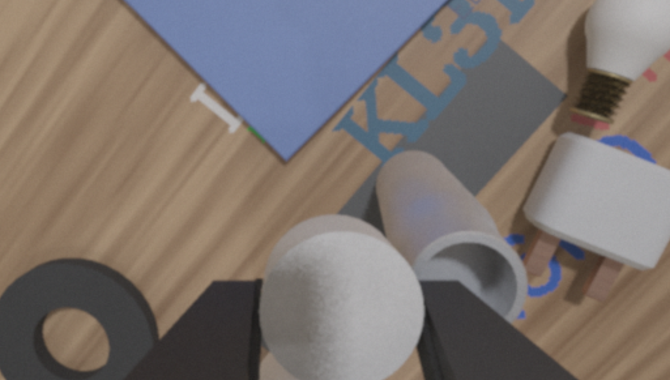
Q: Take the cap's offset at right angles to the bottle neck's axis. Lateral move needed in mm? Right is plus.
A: 24.2 mm
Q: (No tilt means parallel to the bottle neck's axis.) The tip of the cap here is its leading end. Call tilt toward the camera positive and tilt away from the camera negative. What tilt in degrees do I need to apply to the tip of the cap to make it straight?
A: +4°
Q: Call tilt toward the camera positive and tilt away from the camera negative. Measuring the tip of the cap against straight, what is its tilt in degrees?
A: -4°
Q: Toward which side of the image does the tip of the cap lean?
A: Left
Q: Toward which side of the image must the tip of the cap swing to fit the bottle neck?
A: Right
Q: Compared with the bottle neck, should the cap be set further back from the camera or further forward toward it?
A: Further back
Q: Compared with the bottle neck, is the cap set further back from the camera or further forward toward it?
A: Further forward
